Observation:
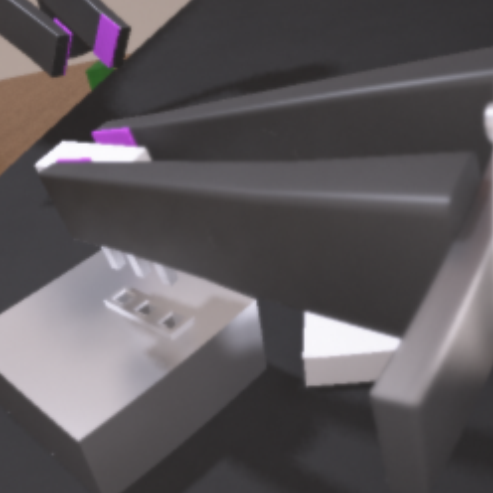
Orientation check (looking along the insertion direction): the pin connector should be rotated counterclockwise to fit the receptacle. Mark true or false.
False
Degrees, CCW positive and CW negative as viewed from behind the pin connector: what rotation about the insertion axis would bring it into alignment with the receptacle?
-5°
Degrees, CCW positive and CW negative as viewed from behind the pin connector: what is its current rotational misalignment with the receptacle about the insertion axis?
5°
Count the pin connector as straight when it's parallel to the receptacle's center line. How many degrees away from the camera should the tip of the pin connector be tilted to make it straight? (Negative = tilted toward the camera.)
-4°
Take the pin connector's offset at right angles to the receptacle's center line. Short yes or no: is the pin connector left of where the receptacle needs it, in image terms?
No
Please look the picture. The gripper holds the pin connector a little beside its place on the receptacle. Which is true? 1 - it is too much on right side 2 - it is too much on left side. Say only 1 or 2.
1
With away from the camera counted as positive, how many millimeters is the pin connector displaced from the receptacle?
6 mm
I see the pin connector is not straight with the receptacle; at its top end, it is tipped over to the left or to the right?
It is tipped to the left.
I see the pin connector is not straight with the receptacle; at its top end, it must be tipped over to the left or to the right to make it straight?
It must be tipped to the right.
